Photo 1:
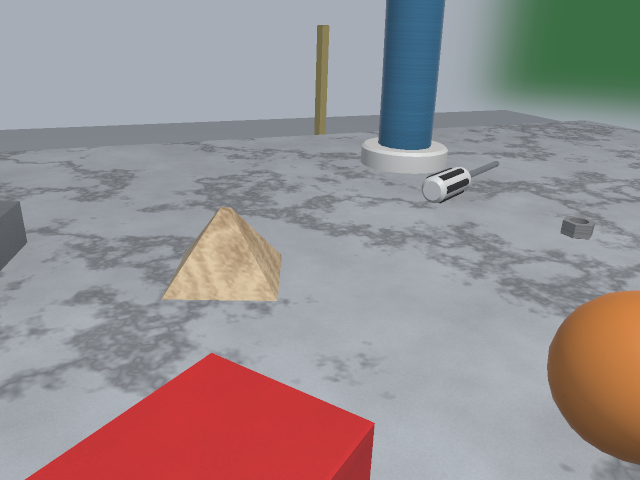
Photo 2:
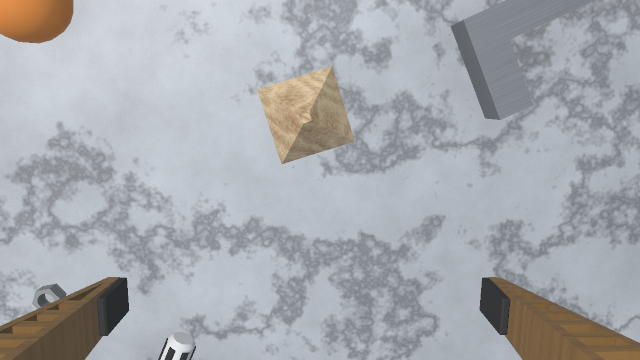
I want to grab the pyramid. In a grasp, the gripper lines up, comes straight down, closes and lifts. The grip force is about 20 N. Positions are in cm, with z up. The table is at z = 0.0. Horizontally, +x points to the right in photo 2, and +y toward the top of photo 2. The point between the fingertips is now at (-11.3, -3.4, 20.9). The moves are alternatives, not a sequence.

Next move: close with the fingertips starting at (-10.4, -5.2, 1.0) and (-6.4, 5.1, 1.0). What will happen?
It slips out of the fingers as they lift.

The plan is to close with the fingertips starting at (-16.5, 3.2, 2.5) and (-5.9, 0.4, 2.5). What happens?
It slips out of the fingers as they lift.
